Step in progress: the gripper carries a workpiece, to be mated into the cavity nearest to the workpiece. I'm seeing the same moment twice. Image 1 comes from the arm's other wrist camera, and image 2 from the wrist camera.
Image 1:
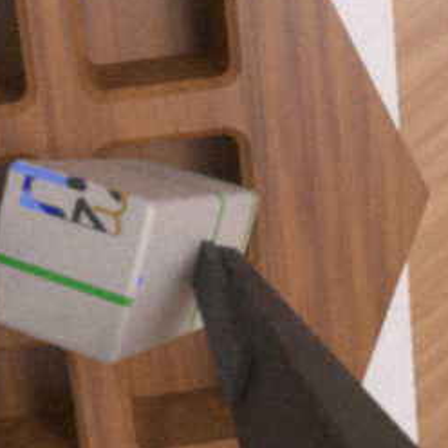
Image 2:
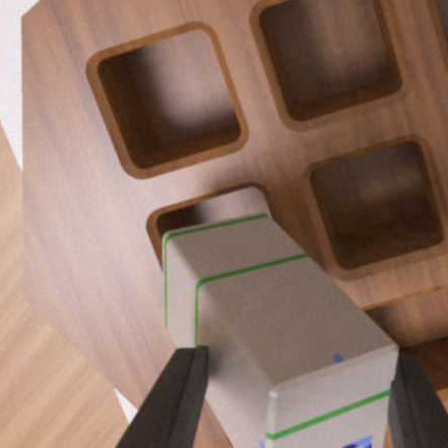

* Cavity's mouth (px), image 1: [176, 210]
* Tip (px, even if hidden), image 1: [183, 237]
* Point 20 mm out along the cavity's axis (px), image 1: [187, 247]
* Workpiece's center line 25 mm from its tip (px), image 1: [130, 247]
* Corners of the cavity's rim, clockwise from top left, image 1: [97, 153], [239, 134], [251, 266], [115, 285]
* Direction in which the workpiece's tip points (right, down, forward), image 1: [0.36, 0.02, 0.93]
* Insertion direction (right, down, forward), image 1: [-0.11, -0.26, 0.96]
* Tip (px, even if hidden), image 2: [214, 267]
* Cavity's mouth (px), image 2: [223, 254]
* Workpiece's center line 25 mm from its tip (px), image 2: [264, 332]
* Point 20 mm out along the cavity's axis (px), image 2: [211, 292]
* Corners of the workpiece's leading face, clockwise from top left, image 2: [165, 233], [263, 212], [258, 296], [165, 322]
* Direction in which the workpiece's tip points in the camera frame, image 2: [-0.49, -0.37, 0.79]
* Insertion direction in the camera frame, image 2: [0.01, -0.24, 0.97]
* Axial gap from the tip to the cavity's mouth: 11 mm
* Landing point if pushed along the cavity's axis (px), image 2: [220, 248]
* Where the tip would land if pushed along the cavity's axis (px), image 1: [177, 218]
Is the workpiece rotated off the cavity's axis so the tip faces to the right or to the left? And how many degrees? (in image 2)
32° left
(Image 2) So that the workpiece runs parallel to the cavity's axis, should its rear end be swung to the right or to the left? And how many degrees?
32° left
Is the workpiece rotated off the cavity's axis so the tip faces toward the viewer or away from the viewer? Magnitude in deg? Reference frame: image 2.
1° toward
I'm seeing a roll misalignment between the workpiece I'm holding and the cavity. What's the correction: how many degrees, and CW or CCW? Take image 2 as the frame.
19° CCW
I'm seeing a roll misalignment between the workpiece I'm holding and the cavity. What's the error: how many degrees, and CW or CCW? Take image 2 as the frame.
19° CW
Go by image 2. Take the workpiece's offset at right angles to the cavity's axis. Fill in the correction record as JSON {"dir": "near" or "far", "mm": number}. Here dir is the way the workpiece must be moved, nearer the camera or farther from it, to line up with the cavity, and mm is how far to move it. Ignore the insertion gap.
{"dir": "far", "mm": 1}
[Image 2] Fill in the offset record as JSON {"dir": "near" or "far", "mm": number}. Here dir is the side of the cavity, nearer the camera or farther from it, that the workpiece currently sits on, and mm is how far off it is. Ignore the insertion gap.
{"dir": "near", "mm": 1}
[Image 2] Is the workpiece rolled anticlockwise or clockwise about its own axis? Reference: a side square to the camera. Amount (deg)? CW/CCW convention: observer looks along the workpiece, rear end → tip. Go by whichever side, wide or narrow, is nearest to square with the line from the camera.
31° clockwise
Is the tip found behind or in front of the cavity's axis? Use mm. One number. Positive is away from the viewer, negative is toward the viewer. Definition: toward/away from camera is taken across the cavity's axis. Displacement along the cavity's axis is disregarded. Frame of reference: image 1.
2
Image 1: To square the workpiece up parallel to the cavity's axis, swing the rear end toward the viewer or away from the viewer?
Away
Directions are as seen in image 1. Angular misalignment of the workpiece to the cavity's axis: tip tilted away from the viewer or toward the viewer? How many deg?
24° away
